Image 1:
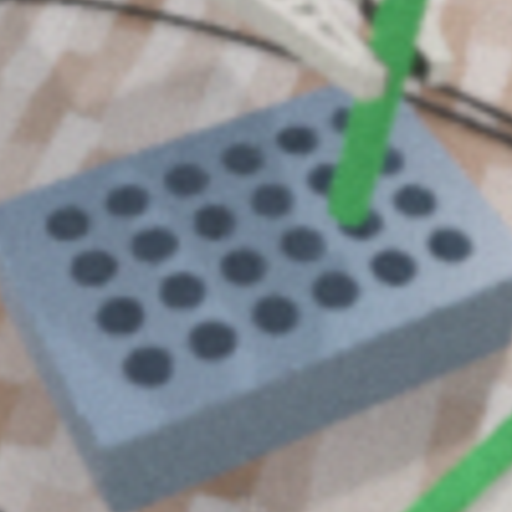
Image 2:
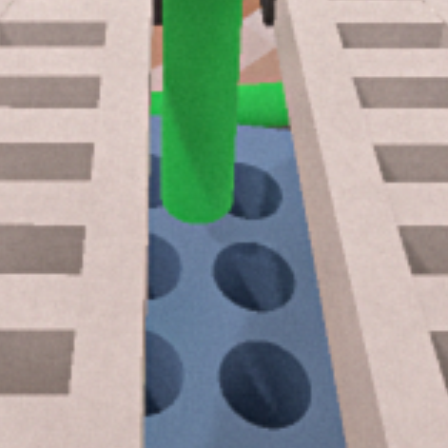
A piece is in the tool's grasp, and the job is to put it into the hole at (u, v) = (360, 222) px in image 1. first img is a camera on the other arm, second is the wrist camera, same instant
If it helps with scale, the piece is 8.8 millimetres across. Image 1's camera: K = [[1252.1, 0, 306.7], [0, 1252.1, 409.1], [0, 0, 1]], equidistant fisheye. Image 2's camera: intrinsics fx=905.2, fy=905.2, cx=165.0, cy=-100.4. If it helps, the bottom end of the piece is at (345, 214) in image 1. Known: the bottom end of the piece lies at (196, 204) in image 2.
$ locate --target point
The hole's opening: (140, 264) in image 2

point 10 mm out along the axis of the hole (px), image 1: (363, 191)
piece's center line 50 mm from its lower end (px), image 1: (396, 28)
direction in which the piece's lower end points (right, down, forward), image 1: [-0.17, 0.59, 0.79]
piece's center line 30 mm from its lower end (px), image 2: (202, 3)
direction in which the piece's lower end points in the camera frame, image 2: [0.00, 0.89, 0.46]
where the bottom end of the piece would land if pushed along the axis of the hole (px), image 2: (186, 251)
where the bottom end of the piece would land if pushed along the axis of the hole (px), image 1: (343, 239)
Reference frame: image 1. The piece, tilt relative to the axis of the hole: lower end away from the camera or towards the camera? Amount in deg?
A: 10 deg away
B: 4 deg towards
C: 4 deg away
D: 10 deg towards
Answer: B
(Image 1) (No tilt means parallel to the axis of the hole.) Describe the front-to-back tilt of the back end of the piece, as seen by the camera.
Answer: Leaning away from the camera
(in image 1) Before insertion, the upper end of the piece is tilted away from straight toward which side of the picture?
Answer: Right
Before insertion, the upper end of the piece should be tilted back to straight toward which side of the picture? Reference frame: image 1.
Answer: Left
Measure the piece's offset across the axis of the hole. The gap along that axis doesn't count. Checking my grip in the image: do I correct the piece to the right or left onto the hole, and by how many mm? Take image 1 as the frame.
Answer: Right, 3 mm
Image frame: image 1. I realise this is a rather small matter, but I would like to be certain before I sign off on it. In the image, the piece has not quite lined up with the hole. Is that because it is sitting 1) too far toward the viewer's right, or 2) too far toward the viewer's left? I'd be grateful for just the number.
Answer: 2
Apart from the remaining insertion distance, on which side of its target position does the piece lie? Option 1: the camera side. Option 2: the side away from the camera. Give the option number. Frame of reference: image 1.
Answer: 1
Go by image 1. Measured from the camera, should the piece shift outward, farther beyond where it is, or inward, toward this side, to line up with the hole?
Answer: Outward
